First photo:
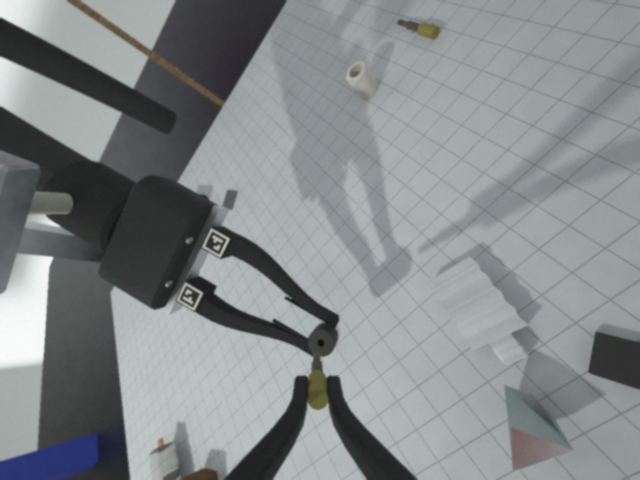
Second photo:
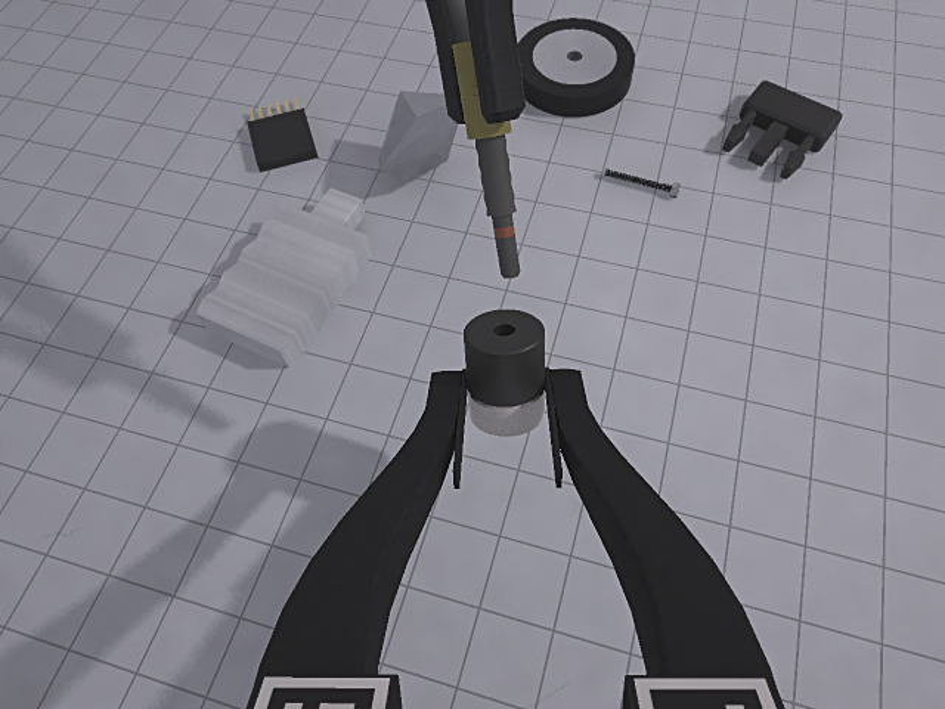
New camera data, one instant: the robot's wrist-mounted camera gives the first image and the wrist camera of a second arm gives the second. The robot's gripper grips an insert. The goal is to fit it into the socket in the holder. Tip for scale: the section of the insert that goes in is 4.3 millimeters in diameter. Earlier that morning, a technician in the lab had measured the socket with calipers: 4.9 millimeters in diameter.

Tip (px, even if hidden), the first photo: [316, 354]
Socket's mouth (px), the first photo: [320, 343]
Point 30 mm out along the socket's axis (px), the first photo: [308, 362]
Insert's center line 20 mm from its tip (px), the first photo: [317, 370]
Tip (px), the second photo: [511, 276]
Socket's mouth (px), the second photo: [503, 329]
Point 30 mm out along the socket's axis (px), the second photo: [499, 203]
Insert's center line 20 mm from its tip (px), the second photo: [496, 181]
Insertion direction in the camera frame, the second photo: [0.06, 0.82, 0.58]
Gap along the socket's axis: 13 mm
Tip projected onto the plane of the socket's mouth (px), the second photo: [512, 325]
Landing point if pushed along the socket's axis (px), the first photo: [321, 346]

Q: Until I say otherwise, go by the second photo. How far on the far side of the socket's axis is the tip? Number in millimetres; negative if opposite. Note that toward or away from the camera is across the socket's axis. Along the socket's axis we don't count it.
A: 1

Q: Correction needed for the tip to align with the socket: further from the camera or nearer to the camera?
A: Nearer

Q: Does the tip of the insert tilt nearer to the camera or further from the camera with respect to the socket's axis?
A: Nearer

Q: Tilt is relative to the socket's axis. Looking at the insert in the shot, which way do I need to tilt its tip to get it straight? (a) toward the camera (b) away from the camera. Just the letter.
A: b
